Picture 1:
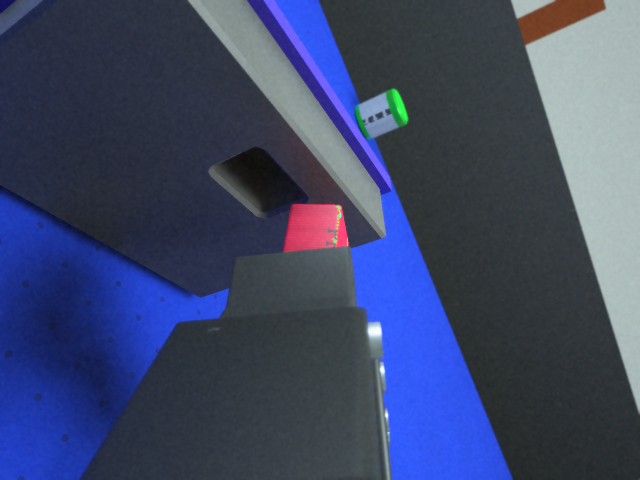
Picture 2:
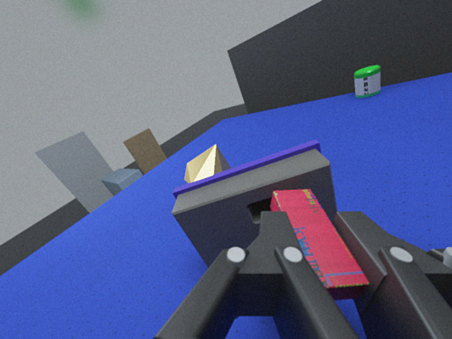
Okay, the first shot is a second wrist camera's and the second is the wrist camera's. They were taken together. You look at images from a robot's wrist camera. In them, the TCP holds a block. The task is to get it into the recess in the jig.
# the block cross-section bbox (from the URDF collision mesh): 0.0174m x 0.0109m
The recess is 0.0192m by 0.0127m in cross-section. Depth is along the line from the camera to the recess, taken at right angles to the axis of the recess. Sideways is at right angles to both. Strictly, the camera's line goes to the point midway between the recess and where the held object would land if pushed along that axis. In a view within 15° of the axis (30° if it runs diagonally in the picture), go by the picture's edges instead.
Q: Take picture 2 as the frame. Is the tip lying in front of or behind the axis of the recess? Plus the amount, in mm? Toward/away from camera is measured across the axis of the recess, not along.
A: in front, 8.6 mm

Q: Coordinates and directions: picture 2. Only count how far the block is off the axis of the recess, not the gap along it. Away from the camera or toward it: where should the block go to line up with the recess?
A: Away from it

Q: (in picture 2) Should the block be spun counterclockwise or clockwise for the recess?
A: Counterclockwise

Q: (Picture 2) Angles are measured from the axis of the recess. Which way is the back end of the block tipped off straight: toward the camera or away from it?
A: The back end is tipped away from the camera.
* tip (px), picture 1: [321, 225]
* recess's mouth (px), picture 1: [260, 186]
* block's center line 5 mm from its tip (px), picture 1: [319, 244]
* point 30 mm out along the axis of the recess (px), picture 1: [252, 306]
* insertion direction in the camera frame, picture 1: [-0.03, -0.82, 0.57]
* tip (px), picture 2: [289, 198]
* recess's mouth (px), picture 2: [268, 209]
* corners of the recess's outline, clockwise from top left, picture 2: [247, 206], [283, 195], [288, 213], [254, 223]
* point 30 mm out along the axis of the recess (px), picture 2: [283, 258]
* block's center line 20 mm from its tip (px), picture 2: [307, 235]
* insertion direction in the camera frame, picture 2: [0.00, -0.46, 0.89]
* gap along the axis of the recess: 7.3 mm
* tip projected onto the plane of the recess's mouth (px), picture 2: [285, 189]
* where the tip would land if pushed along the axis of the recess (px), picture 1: [320, 200]
